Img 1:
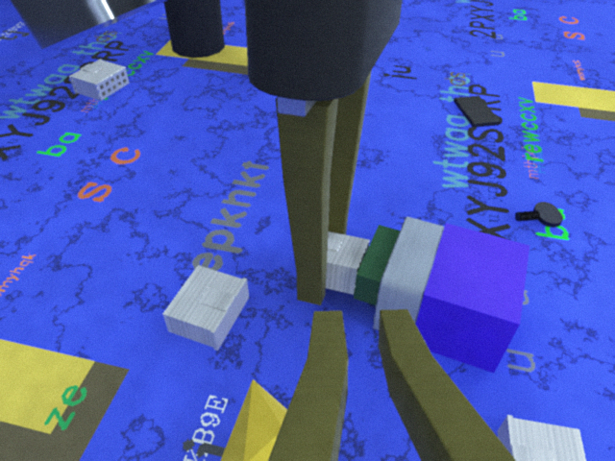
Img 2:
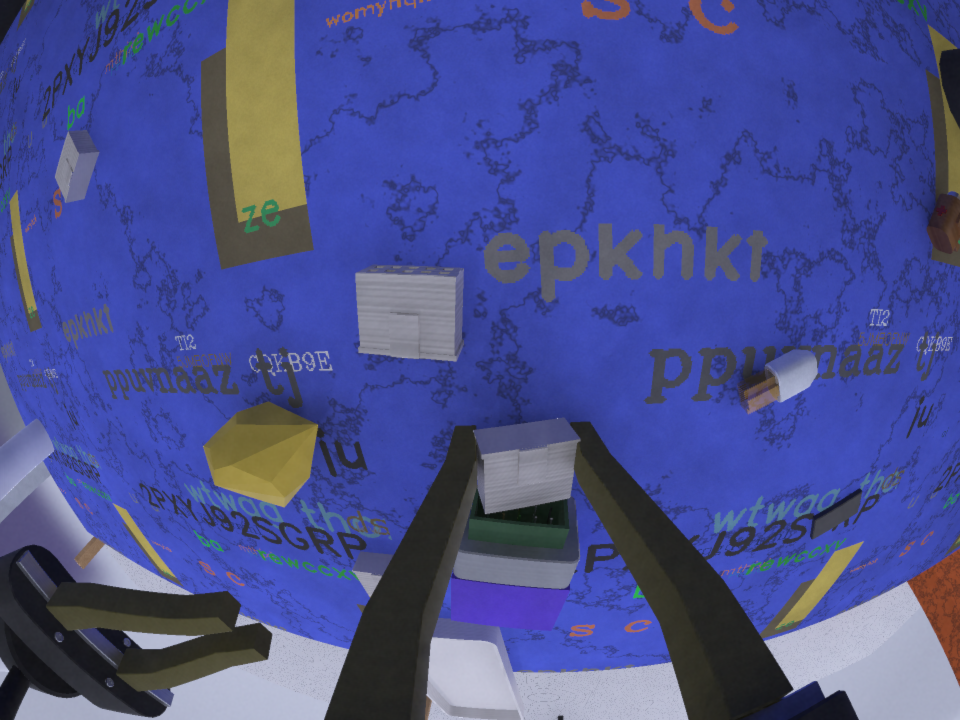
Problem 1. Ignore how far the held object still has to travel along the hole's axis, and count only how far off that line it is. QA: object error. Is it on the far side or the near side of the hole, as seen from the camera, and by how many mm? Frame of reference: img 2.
Far side, 5.5 mm

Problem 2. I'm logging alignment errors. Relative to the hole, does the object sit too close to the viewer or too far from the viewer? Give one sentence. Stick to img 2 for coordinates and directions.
It sits too far from the viewer.

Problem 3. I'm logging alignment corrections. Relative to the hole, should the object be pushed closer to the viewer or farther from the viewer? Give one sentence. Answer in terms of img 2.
It should be pushed closer to the viewer.

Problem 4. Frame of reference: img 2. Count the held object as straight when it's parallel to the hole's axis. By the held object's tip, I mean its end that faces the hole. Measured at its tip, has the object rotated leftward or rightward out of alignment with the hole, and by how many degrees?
Rightward, 5°

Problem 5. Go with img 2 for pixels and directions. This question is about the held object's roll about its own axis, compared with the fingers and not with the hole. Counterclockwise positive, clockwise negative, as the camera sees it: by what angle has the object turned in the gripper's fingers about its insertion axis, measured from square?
11°

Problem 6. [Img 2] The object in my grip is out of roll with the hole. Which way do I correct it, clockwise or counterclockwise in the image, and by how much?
Clockwise, by 18°.
